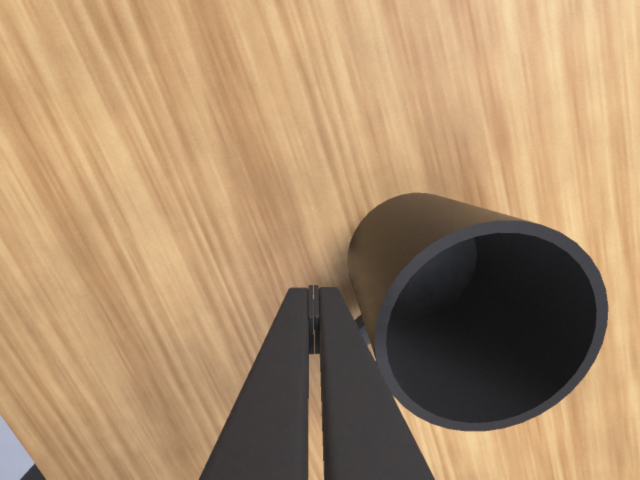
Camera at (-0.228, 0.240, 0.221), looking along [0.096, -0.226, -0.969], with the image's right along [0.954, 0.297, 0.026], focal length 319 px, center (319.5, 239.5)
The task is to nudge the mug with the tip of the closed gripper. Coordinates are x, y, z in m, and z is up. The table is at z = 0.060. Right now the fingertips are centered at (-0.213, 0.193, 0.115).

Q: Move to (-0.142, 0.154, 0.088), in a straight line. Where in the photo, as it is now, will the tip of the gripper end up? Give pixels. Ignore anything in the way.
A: (429, 386)

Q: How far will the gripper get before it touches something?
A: About 0.007 m

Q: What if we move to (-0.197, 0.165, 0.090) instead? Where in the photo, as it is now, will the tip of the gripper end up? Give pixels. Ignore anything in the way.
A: (329, 341)

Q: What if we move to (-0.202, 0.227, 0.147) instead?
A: (401, 248)
